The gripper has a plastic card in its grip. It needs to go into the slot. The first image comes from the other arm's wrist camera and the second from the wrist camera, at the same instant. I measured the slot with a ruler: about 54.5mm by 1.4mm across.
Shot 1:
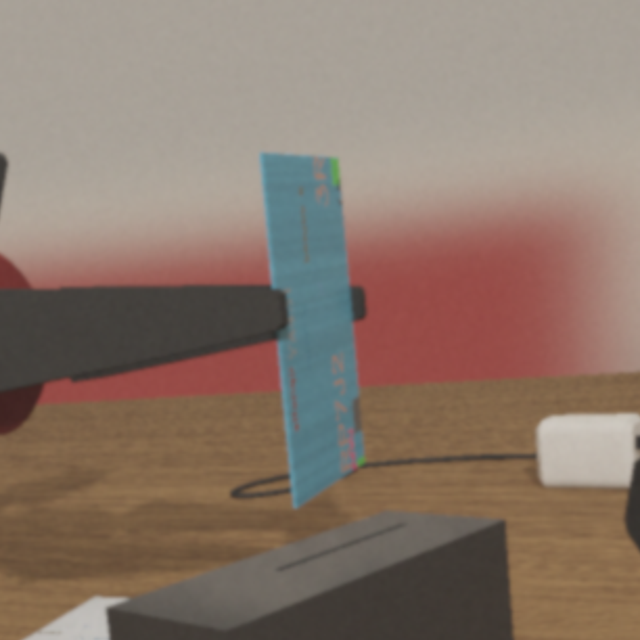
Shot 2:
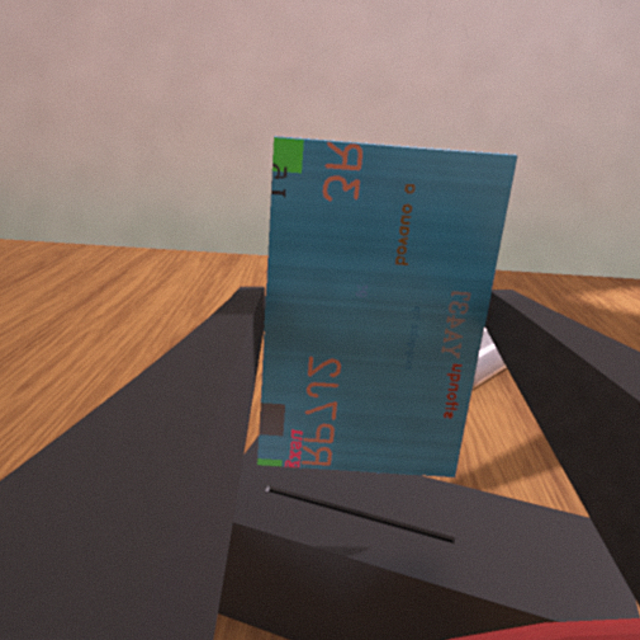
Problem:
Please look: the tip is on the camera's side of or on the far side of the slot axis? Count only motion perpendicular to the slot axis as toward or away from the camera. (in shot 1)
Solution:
Far side
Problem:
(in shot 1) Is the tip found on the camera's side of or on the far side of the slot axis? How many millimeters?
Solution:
Far side, 2.0 mm
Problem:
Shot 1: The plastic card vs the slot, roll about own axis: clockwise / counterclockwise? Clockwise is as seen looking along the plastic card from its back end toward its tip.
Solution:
Counterclockwise
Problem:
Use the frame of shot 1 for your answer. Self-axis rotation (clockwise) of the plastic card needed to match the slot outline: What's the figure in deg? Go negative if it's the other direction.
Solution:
+19
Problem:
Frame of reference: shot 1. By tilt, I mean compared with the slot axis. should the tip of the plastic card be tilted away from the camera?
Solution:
no
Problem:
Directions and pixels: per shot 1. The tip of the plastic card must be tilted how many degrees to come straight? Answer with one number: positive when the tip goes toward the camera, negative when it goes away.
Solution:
+2°
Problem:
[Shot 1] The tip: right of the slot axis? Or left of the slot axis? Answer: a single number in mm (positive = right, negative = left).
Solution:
-1.9
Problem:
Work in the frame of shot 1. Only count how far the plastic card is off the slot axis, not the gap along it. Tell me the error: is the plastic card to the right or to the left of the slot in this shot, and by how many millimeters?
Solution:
To the left, 1.9 millimeters
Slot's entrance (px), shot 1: (344, 545)
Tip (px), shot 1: (331, 484)
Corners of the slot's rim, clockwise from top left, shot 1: (278, 568), (400, 524), (404, 525), (282, 569)
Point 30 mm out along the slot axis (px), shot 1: (334, 434)
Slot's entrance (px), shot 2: (355, 513)
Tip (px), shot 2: (356, 470)
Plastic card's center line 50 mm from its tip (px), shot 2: (377, 298)
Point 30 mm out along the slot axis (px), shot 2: (363, 423)
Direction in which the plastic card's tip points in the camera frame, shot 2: [-0.07, 0.94, 0.32]
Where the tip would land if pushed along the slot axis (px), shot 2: (352, 519)
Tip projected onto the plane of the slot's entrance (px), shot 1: (337, 544)
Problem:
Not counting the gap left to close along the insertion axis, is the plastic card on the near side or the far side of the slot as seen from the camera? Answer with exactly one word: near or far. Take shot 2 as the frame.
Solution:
near
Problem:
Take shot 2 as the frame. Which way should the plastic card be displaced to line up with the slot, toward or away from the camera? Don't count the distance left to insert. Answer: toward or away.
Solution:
away
